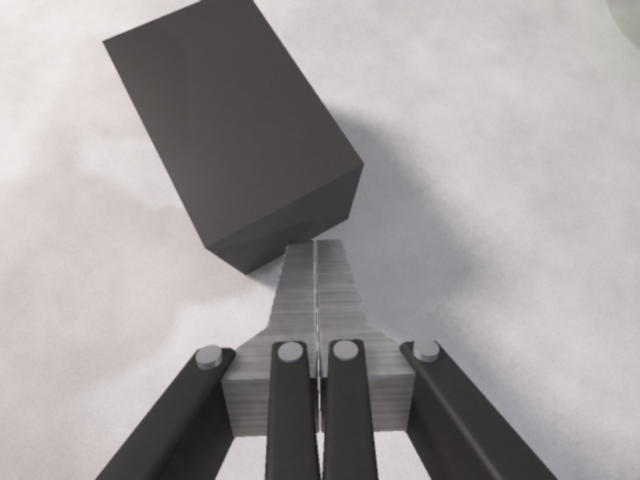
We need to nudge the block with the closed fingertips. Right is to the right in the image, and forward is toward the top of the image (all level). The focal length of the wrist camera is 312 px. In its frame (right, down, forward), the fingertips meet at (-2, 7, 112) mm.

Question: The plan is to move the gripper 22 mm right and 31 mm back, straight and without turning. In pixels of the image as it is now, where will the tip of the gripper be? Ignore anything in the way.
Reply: (381, 352)

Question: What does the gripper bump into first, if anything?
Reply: Nothing

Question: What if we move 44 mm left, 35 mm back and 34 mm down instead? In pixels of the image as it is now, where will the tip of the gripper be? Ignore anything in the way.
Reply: (213, 354)

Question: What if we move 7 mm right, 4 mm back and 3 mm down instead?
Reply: (334, 271)

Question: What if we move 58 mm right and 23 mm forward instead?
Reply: (468, 201)

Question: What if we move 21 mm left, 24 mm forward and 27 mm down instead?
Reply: (271, 219)

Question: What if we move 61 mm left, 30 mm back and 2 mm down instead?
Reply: (135, 347)

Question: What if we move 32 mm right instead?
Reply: (405, 260)

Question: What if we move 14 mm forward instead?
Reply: (315, 222)
